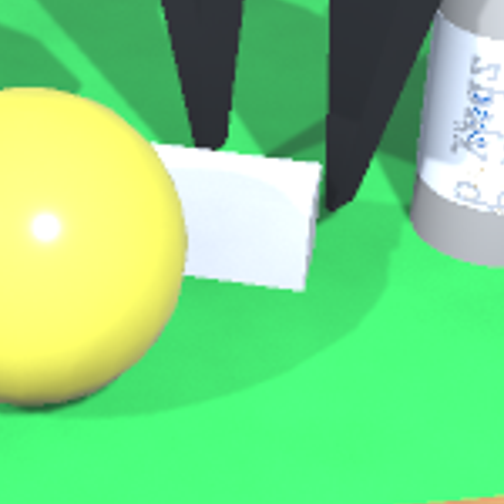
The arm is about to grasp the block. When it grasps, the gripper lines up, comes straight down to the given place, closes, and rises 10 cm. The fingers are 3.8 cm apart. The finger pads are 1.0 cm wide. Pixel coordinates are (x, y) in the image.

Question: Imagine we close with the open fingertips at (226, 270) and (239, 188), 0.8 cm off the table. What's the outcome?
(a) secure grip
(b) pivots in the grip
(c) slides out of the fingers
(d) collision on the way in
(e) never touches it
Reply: a
